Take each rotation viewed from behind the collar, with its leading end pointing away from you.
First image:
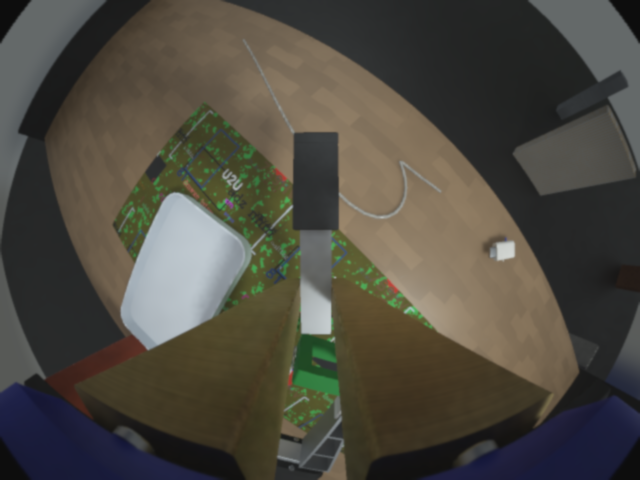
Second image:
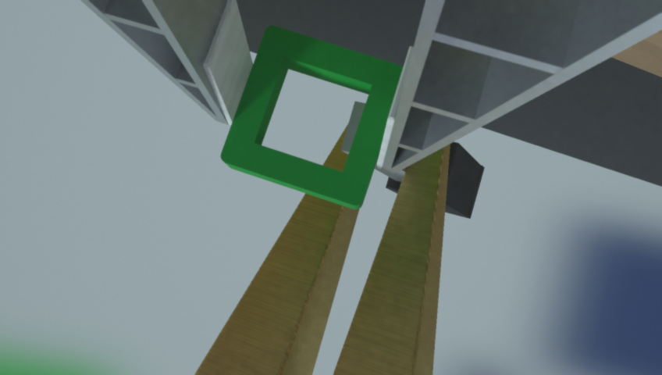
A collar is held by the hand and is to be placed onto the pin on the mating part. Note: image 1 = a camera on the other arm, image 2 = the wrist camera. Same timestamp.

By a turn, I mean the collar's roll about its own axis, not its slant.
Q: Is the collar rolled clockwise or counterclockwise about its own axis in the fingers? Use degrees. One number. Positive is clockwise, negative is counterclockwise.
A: 2
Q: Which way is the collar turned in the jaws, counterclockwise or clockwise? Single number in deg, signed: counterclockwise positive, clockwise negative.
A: -2
